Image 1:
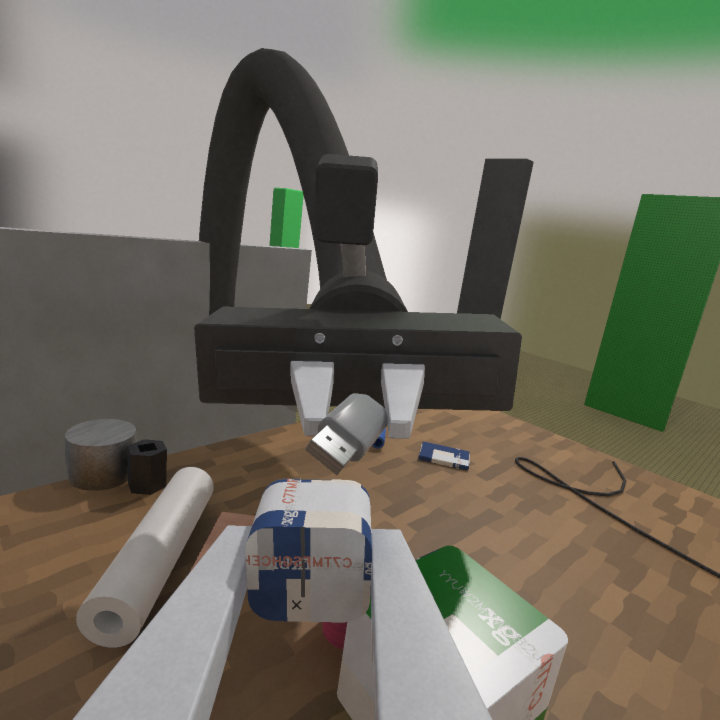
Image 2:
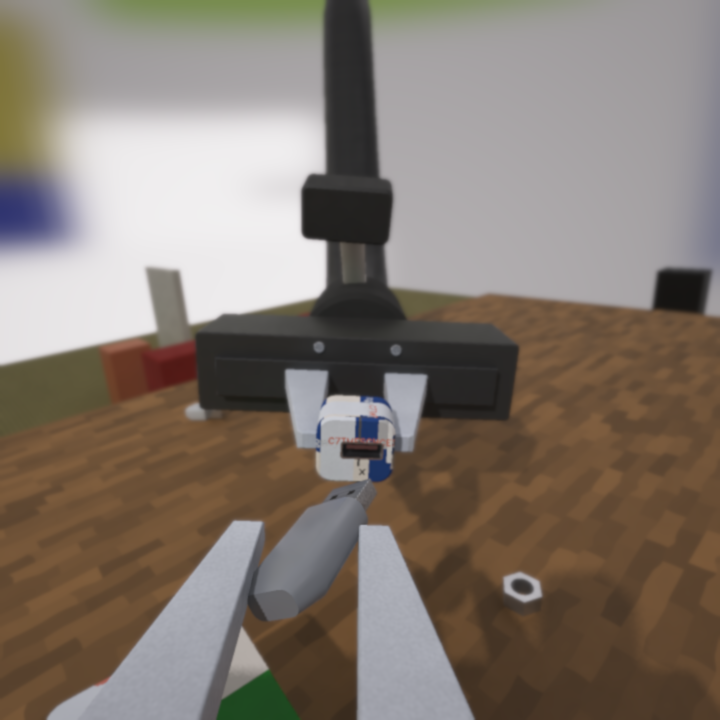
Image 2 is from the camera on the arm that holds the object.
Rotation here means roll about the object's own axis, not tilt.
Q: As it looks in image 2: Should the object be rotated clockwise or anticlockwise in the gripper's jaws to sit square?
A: Clockwise

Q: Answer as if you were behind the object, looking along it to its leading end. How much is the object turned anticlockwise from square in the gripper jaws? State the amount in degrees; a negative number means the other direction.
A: 30

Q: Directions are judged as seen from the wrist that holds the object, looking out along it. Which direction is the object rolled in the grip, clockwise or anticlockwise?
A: Anticlockwise
